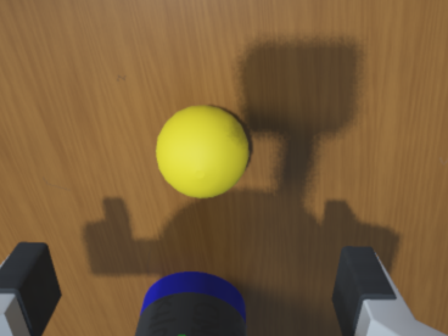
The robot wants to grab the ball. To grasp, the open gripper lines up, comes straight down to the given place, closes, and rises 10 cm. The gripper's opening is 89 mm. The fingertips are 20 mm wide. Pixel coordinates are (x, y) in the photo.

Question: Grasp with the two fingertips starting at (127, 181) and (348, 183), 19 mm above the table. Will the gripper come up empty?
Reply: No
